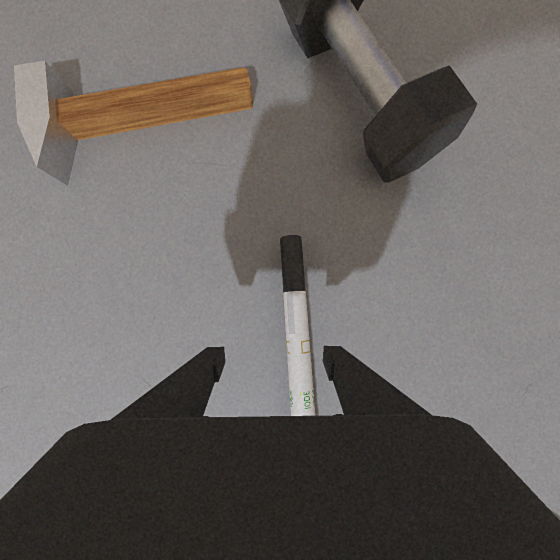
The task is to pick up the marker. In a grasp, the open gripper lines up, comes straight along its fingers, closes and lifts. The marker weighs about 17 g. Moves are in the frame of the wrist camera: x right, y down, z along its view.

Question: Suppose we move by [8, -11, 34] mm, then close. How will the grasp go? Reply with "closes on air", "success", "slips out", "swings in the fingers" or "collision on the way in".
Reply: success

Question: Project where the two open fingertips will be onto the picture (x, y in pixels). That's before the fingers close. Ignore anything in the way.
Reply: [249, 321] and [324, 321]
